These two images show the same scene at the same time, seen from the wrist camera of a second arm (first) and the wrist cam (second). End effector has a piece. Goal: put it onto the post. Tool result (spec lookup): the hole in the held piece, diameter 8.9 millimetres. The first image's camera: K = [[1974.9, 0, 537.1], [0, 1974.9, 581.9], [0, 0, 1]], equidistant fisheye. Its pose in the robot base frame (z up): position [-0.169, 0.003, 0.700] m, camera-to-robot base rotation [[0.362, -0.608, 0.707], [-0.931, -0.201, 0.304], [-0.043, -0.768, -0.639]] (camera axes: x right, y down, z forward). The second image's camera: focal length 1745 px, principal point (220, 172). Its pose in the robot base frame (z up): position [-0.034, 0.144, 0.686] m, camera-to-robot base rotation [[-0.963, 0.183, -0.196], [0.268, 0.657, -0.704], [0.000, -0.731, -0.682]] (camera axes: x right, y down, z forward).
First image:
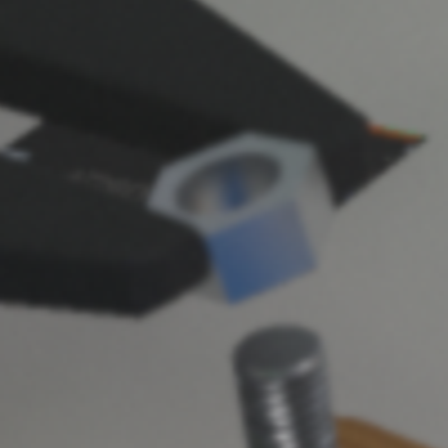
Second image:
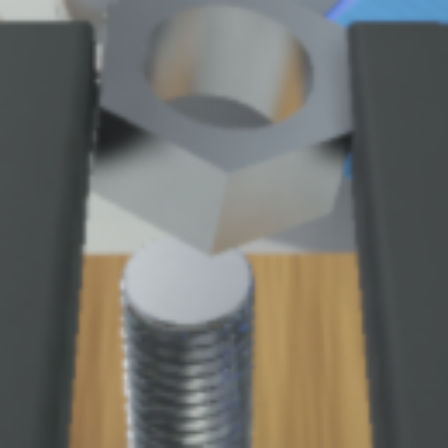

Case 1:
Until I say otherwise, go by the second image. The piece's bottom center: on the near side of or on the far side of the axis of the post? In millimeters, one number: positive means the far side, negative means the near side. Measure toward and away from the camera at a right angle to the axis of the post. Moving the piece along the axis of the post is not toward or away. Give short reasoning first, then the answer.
The second image: bottom at (210, 154), post at (187, 277)
The first image: bottom at (251, 254), post at (277, 347)
Let g be the gap along the axis, d the offset away from the second image's camera, and s the offset to the right in the second image
s ≈ 1.4 mm
In the second image it looks 6.6 mm out along the axis: 0.69 g + 0.72 d - 0.01 s = 6.6
In the first image it looks 7.7 mm out along the axis: 0.85 g - 0.38 d - 0.37 s = 7.7
Solving: g = 9.6 mm, d = -0.1 mm
Answer: -0.1
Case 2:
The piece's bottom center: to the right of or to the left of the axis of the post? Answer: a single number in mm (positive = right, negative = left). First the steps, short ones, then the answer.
Bottom at (210, 154), post at (187, 277)
Gap along the axis ≈ 9.7 mm
Pushed straight on, it lands at (211, 277)
Its miss has a component of 23.7 px right
Scale that way ≈ 17.27 px/mm
Offset = 23.7 / 17.27 = 1.4 mm
Answer: +1.4
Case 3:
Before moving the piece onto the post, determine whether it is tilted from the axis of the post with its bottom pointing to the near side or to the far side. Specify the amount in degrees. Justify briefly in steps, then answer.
Bottom at (210, 154)
10 mm back along its center line: (237, 20)
If it were straight, that would be at (209, 7)
The difference has a component of 11.5 px to the near side
At about 12.31 px/mm, that's 11.5 / 12.31 = 0.9 mm
Its back end leans asin(0.9 / 10) = 5° that way, so its bottom points to the far side
Answer: Far side, 5°
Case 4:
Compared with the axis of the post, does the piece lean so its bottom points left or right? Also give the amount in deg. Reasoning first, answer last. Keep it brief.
Bottom at (210, 154)
10 mm back along its center line: (237, 20)
If it were straight, that would be at (209, 7)
The difference has a component of 27.0 px right
At about 19.98 px/mm, that's 27.0 / 19.98 = 1.4 mm
Its back end leans asin(1.4 / 10) = 8° that way, so its bottom points left
Answer: Left, 8°
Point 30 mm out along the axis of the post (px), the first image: (233, 14)
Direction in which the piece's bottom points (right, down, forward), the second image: [-0.14, 0.66, 0.74]
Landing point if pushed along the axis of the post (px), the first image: (266, 355)
